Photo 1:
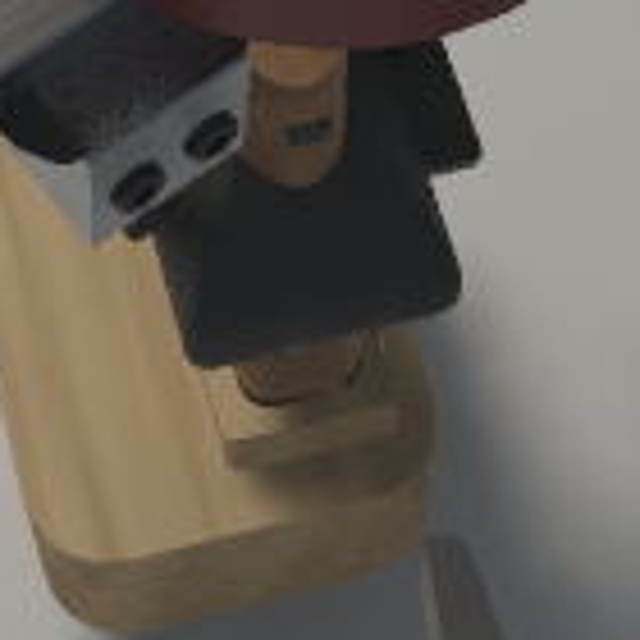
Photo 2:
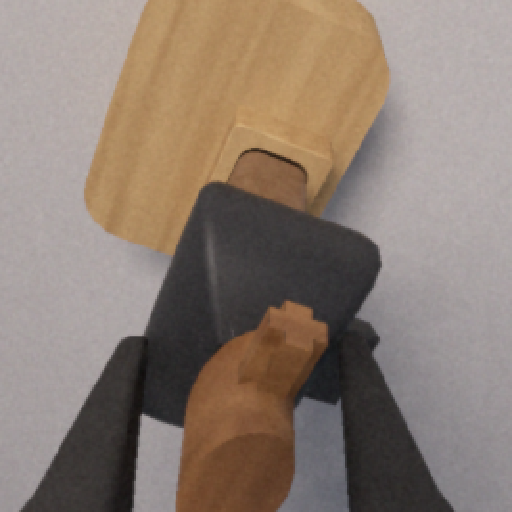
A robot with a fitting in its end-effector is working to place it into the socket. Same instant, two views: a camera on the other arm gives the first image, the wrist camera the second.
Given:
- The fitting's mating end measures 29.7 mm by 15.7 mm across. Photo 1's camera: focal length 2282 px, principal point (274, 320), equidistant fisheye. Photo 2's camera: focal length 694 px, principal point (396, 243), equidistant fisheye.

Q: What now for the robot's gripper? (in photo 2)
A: It's lined up and straight, so slide it straight in.

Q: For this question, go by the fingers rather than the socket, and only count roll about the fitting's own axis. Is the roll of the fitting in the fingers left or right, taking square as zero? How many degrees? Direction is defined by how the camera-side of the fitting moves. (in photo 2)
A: Right, 24°
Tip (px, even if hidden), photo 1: (276, 298)
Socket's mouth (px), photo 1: (277, 298)
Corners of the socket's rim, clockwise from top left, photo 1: (190, 216), (306, 189), (368, 384), (246, 414)
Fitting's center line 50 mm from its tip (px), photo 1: (269, 89)
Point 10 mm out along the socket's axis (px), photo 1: (276, 262)
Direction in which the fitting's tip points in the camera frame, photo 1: [0.02, 0.46, 0.89]
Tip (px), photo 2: (252, 209)
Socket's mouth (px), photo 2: (253, 209)
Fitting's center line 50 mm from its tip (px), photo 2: (238, 375)
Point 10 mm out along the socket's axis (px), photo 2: (251, 235)
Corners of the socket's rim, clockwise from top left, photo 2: (244, 141), (314, 168), (262, 269), (198, 247)
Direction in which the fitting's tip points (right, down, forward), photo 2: [-0.11, -0.59, 0.80]
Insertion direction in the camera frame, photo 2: [-0.12, -0.59, 0.80]
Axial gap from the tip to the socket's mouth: 0.2 mm
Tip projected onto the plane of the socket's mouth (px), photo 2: (252, 209)
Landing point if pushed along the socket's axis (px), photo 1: (276, 299)
